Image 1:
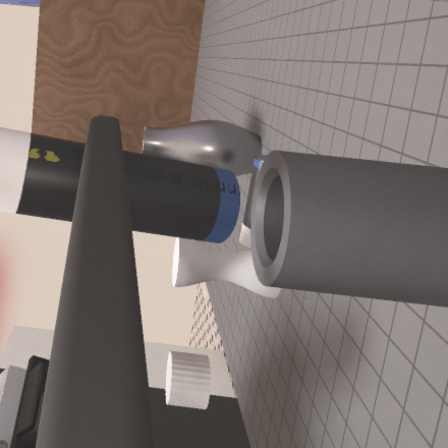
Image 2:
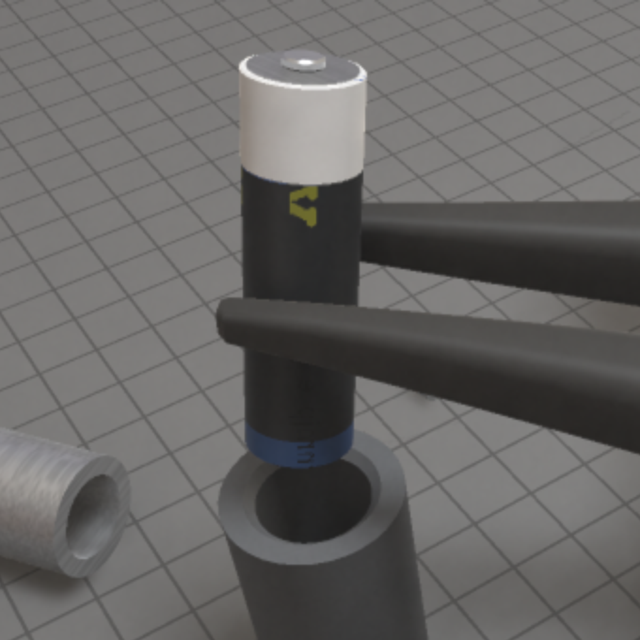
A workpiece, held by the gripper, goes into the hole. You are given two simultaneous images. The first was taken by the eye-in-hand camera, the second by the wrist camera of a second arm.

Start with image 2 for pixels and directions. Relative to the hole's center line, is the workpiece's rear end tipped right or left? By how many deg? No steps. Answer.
Right, 11°

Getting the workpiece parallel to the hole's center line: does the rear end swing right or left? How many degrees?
Left, 11°

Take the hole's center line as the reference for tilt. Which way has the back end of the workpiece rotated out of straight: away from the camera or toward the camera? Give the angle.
Away from the camera, 12°

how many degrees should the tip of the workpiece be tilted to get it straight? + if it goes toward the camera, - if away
-12°

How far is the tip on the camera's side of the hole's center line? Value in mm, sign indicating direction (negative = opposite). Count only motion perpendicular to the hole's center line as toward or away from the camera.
-1

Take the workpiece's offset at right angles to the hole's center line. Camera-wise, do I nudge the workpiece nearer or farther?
nearer
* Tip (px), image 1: (222, 206)
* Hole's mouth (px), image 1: (268, 216)
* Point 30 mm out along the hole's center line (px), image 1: (113, 199)
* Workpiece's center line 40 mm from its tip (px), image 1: (15, 171)
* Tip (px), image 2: (299, 441)
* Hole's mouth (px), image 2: (312, 491)
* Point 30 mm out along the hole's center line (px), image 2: (275, 326)
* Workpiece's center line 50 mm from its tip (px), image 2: (303, 66)
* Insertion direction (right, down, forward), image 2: [0.03, 0.69, 0.72]
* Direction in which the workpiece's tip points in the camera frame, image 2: [-0.10, 0.85, 0.52]
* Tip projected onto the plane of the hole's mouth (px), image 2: (309, 485)
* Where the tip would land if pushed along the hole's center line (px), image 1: (269, 211)
